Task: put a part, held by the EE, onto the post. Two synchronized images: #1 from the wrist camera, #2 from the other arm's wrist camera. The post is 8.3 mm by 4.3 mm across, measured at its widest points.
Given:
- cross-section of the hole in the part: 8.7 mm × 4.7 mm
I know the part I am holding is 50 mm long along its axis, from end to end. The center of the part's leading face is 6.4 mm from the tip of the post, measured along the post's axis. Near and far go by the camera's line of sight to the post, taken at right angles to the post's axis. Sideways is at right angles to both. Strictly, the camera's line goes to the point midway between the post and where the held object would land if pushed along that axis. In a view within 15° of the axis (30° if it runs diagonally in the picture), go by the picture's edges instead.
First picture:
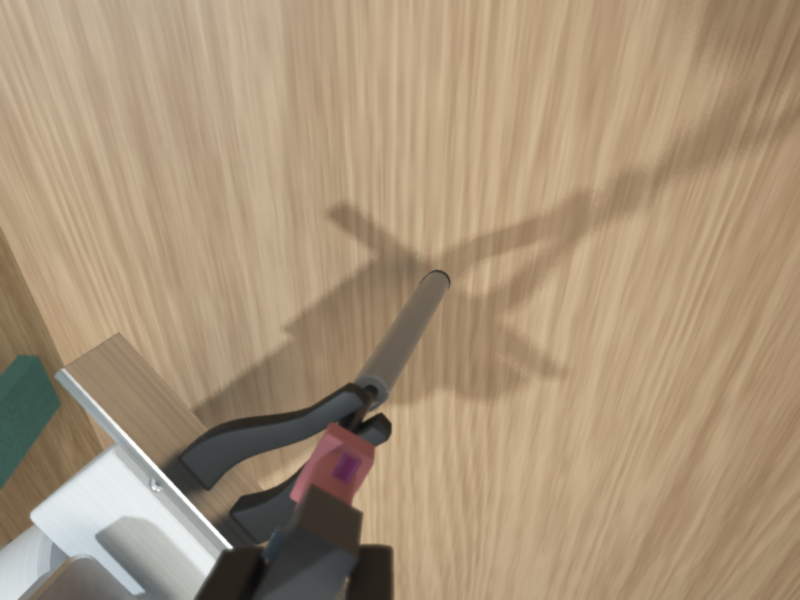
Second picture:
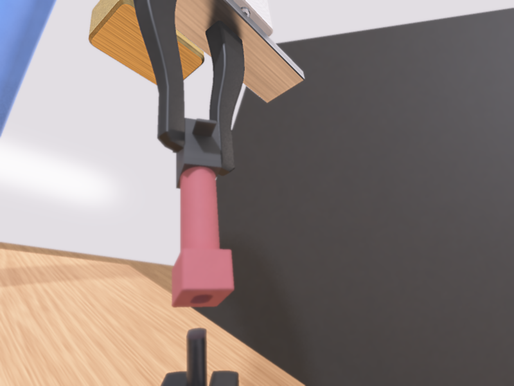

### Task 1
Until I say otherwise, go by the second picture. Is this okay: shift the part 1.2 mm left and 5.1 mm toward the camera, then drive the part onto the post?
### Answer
Not yet. Swing the part's tail end 25° toward the camera, pivoting on its leading end. Turn it 16° clockwise, as seen from its tail end. Then make that move, and slide it straight on.
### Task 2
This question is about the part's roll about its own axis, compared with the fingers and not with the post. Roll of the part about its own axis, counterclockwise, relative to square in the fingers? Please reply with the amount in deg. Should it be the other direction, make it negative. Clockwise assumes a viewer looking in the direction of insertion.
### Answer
-31
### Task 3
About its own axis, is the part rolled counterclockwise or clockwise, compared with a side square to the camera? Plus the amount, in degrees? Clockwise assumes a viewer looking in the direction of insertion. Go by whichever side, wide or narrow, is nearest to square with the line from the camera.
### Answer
counterclockwise, 13°
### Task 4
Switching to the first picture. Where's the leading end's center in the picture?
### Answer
[336, 463]
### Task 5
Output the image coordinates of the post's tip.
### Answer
[330, 454]
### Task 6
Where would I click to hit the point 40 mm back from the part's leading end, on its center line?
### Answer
[312, 548]
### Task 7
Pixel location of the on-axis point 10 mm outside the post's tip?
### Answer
[313, 481]
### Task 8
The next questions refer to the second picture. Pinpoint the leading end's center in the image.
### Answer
[201, 299]
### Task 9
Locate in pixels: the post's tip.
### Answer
[196, 333]
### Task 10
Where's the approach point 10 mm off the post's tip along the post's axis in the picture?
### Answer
[196, 288]
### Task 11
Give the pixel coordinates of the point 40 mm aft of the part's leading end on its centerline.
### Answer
[197, 161]
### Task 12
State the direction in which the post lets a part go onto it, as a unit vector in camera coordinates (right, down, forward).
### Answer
[0.03, 1.00, -0.07]
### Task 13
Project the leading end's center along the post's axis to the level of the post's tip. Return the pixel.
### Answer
[201, 326]
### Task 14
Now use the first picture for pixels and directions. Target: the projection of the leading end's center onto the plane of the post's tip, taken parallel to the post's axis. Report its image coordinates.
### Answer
[346, 446]
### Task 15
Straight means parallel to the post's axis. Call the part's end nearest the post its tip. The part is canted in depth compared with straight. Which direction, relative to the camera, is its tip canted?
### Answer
Away from the camera
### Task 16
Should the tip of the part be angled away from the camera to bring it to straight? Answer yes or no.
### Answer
no
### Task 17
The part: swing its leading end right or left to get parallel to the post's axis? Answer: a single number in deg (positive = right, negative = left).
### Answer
5
